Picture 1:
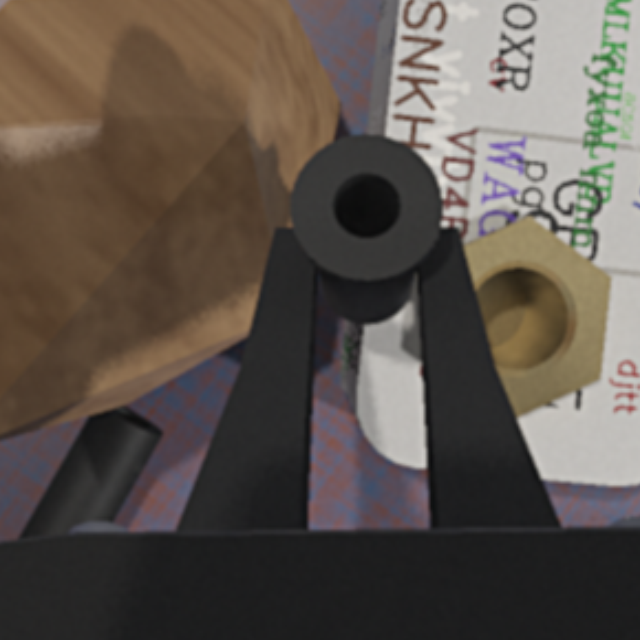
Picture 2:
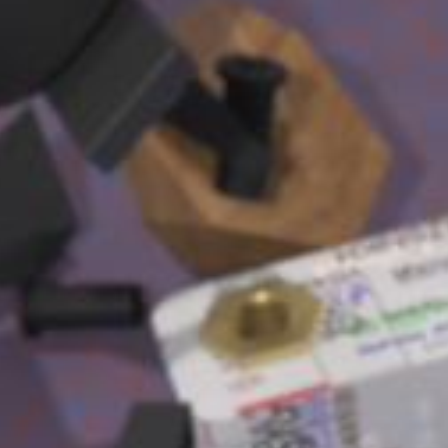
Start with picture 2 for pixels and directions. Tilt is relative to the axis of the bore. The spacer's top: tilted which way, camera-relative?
Away from the camera.

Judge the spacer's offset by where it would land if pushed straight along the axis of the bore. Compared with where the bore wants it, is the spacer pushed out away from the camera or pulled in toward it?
Pushed out

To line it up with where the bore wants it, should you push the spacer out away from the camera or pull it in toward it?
Pull in

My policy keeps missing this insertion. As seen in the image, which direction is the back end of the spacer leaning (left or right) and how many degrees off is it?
Right, 16 degrees

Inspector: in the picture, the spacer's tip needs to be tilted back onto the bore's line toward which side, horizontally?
Right

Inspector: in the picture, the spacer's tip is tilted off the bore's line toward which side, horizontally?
Left
